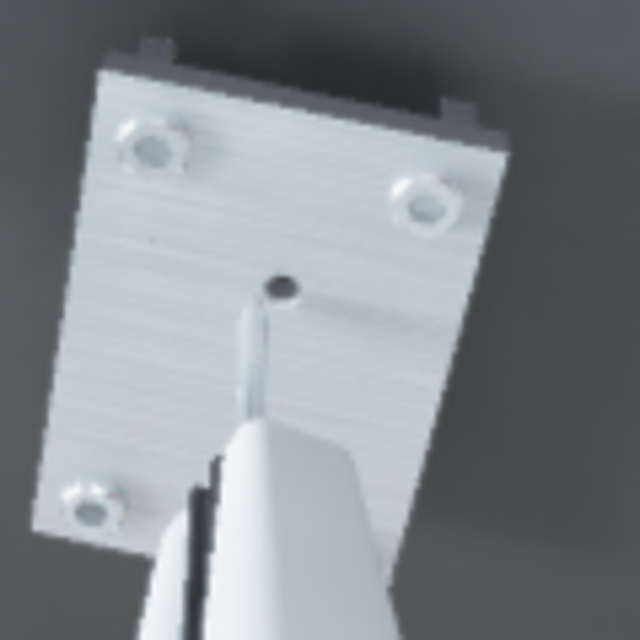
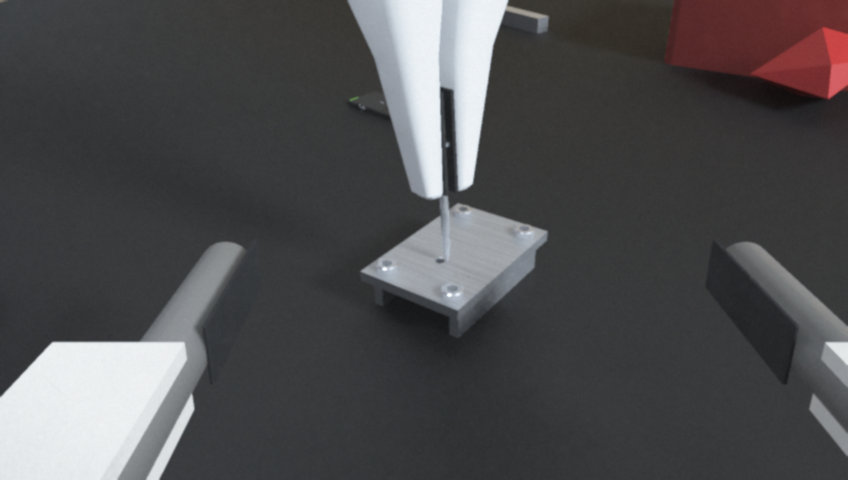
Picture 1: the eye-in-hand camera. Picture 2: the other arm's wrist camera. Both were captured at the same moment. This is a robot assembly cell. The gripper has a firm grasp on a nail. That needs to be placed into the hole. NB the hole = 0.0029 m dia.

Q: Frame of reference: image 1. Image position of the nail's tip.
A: (255, 292)
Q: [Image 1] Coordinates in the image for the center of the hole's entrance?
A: (282, 290)
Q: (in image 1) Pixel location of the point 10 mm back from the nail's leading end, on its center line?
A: (253, 375)
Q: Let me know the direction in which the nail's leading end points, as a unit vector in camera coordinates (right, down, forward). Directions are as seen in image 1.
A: [0.03, -0.53, 0.85]
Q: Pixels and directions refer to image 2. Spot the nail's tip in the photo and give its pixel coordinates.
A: (447, 261)
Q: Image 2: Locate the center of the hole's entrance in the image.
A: (439, 260)
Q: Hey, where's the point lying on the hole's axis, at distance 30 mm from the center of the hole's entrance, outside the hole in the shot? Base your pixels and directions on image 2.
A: (439, 168)
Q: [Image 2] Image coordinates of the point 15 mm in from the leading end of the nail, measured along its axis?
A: (444, 214)
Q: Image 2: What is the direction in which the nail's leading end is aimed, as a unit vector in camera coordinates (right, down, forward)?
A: [0.06, 0.91, 0.41]
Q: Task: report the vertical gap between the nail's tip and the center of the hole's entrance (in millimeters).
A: 0 mm
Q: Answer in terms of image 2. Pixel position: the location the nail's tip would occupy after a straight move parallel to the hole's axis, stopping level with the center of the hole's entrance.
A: (447, 261)
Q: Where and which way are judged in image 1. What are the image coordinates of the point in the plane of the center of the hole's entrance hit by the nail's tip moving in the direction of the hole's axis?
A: (255, 291)
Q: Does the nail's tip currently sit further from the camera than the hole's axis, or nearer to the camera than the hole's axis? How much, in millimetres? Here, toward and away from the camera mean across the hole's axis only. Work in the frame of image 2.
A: Nearer, 1 mm
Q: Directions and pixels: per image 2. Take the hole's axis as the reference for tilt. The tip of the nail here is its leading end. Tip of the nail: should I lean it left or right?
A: Left.
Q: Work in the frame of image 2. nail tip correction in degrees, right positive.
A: -3
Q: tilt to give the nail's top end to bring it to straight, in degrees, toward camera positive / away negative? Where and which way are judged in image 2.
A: +6°
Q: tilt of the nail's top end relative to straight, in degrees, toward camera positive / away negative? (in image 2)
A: -6°
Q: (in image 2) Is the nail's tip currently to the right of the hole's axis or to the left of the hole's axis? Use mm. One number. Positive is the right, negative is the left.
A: +2
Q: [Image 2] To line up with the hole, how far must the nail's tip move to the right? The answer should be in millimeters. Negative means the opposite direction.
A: -2
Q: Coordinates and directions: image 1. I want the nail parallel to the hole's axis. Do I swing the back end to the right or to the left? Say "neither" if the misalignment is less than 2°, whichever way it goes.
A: Left
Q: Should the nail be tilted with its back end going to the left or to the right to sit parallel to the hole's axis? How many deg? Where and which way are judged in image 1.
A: Left, 6°
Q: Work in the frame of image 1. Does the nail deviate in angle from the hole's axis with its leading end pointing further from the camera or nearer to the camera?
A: Nearer
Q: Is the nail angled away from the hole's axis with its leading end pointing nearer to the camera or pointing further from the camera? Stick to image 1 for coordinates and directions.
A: Nearer
